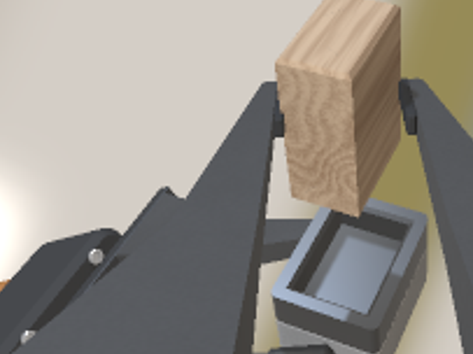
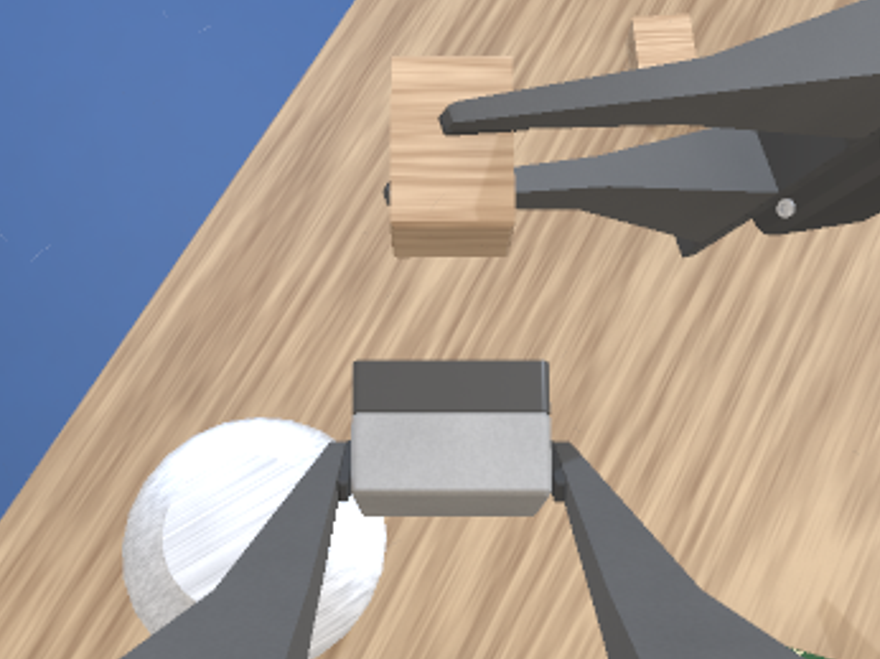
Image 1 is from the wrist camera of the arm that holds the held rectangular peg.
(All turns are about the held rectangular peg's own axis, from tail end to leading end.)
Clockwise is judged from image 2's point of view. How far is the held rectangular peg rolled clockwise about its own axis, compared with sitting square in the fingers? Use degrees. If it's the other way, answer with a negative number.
-25
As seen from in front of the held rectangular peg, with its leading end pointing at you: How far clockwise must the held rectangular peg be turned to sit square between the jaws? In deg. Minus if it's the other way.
+25
